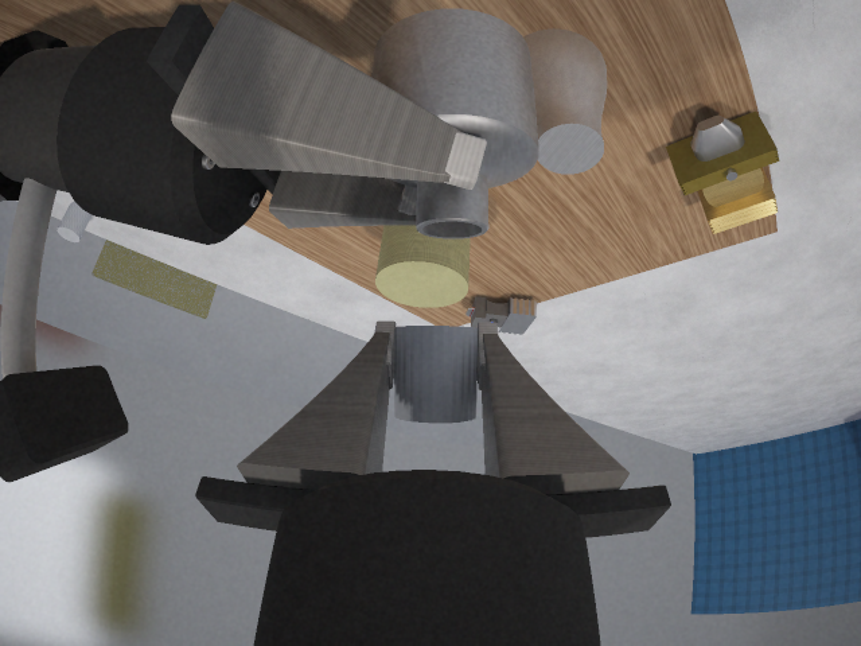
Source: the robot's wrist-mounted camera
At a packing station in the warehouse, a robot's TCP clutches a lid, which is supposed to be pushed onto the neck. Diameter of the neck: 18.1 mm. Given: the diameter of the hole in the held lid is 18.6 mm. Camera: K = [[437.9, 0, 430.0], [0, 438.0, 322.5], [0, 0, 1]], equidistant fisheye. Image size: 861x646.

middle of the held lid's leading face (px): x=436, y=328
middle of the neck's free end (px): x=452, y=230
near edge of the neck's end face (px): x=453, y=219
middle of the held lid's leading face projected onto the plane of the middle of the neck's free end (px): x=437, y=251
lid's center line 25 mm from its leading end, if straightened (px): x=435, y=412
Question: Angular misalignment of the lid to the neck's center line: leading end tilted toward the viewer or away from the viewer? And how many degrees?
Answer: 0°
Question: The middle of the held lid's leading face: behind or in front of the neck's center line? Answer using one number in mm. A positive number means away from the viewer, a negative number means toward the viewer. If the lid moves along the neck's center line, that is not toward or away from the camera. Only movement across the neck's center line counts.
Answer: +23.2
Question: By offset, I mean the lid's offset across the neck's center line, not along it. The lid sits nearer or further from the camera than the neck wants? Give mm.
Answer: Further, 23.2 mm.
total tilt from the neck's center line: 0°
